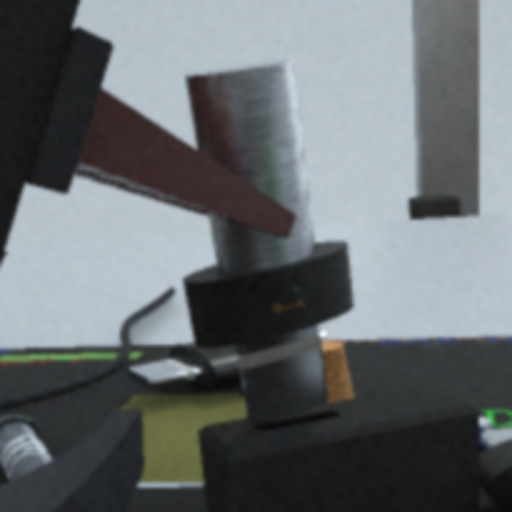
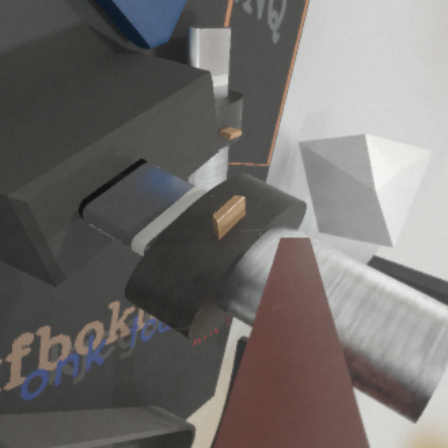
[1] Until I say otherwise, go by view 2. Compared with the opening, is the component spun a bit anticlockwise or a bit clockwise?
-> anticlockwise
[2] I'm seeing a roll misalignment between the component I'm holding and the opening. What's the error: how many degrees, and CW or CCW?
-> 5° CCW
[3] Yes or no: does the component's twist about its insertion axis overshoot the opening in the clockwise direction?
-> No
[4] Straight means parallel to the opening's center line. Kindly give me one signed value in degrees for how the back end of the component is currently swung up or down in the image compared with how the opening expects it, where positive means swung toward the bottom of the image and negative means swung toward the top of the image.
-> +7°
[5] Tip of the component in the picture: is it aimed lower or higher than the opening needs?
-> higher
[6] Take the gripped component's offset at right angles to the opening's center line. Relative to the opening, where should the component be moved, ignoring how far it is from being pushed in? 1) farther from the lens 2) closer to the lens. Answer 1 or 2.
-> 1
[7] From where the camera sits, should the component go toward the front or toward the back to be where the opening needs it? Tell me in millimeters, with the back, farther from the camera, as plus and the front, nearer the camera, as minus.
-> +1.8 mm
